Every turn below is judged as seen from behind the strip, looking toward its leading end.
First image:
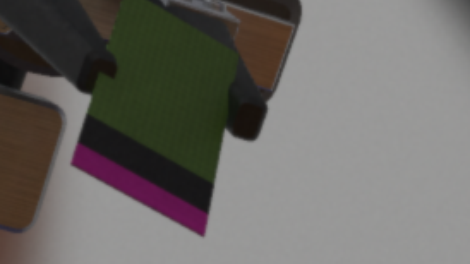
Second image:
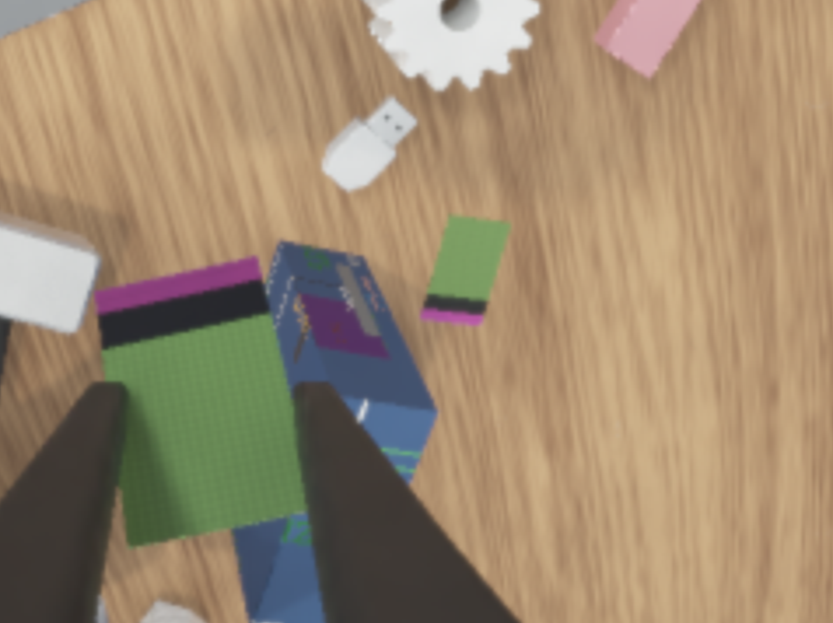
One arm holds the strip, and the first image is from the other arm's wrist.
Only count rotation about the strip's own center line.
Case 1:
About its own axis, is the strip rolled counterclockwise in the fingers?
yes

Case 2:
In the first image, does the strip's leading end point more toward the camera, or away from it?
toward
